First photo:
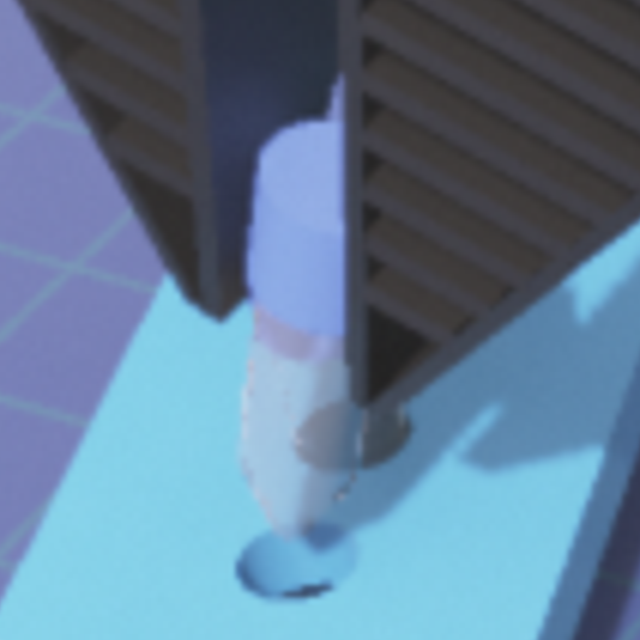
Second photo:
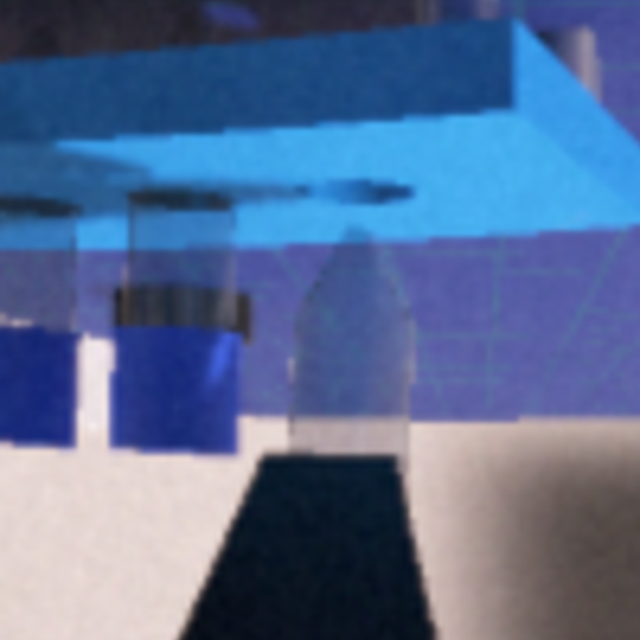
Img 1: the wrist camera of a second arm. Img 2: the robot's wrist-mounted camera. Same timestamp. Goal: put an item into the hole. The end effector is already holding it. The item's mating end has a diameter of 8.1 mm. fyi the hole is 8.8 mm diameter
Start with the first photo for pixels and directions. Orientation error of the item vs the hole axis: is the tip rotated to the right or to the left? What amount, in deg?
left, 14.4 degrees
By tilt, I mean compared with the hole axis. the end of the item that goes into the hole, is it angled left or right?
left
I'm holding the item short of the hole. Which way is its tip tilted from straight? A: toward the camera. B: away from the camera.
B
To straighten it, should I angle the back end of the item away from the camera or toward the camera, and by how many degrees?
Away from the camera, 13.7 degrees
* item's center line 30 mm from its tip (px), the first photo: [330, 224]
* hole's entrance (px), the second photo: [355, 192]
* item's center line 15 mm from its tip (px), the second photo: [349, 424]
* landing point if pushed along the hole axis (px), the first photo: [297, 563]
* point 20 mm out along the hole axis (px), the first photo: [237, 329]
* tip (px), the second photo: [358, 233]
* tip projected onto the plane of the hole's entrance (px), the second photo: [359, 192]
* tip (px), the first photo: [288, 529]
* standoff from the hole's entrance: 3 mm
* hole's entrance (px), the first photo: [297, 560]
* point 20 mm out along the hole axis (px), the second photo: [351, 467]
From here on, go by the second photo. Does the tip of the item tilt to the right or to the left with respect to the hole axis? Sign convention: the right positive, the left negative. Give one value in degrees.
1.7
